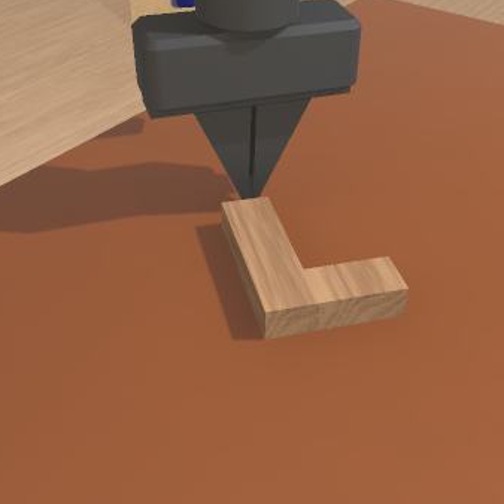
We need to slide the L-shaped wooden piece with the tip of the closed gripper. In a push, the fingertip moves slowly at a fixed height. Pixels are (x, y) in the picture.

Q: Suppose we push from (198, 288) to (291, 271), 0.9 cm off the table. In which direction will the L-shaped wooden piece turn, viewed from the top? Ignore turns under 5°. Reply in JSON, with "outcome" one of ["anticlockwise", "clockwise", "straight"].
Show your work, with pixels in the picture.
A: In the picture, it goes mostly right.
The center of mass is at (293, 271).
The push's line passes through the center of mass.
Pushing right, through the center of mass, slides it with almost no turn.
Answer: {"outcome": "straight"}
